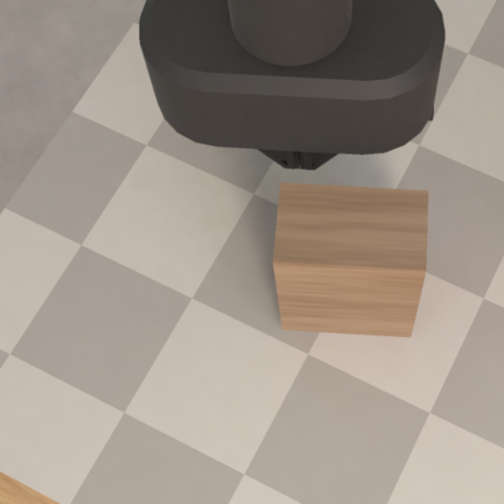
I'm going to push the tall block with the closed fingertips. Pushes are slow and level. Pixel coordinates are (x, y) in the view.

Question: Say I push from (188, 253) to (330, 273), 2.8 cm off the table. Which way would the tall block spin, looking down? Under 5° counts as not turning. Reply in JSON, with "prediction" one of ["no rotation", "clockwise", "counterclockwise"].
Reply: {"prediction": "no rotation"}
